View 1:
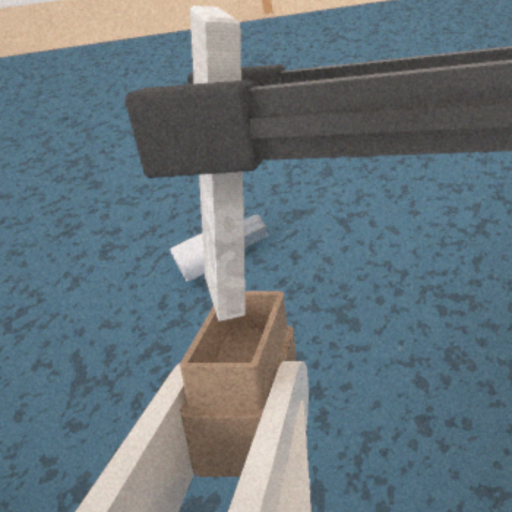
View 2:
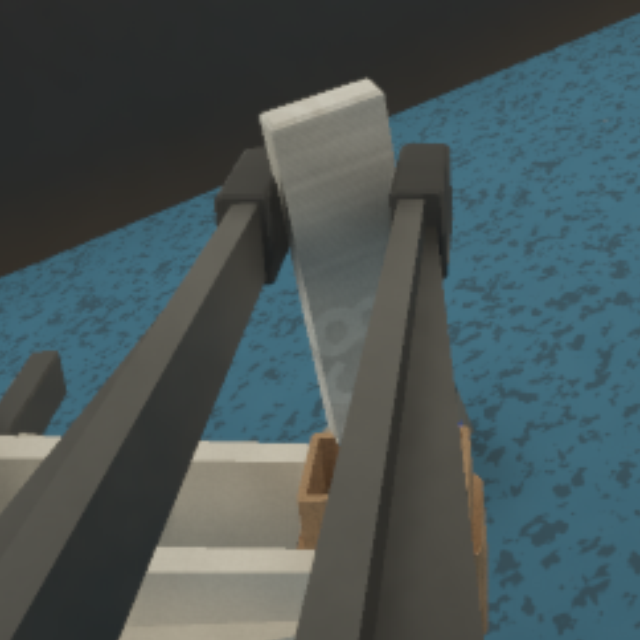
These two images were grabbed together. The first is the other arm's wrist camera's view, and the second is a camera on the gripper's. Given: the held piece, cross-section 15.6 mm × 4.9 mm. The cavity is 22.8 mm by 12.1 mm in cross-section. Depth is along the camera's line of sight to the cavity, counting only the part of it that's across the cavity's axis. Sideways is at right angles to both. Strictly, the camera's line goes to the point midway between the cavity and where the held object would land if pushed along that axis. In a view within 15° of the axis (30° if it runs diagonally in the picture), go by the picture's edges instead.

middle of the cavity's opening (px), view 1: (237, 325)
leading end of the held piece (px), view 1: (224, 297)
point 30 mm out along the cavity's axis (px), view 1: (218, 192)
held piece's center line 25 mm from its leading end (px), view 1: (220, 185)
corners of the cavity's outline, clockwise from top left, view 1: (225, 294), (277, 294), (251, 362), (187, 362)
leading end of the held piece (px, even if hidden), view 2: (382, 416)
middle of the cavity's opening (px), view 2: (386, 462)
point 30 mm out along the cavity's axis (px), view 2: (367, 293)
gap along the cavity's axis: 7.0 mm
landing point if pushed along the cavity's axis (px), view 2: (386, 454)
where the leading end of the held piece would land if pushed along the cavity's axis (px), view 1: (228, 325)

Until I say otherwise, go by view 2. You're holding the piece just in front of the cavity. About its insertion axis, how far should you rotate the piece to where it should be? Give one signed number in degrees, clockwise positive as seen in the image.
+28°

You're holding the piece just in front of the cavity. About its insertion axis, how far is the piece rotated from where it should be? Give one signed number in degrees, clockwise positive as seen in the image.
-28°

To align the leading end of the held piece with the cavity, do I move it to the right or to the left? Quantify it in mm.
0.2 mm left

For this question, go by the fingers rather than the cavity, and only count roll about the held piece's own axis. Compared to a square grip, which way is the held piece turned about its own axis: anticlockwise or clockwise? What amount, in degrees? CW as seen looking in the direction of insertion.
29 degrees anticlockwise

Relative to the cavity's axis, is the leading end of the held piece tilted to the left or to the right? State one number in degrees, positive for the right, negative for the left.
+3

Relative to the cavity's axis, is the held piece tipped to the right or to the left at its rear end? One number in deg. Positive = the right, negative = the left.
-3

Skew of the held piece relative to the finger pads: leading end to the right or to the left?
right

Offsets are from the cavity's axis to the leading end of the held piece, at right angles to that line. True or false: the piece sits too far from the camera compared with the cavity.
True

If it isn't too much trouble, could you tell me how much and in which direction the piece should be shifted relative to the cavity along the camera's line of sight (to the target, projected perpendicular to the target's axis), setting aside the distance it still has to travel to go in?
1.8 mm toward the camera

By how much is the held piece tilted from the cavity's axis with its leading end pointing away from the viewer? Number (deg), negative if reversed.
+6

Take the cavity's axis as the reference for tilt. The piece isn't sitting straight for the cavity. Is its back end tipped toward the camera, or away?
Toward
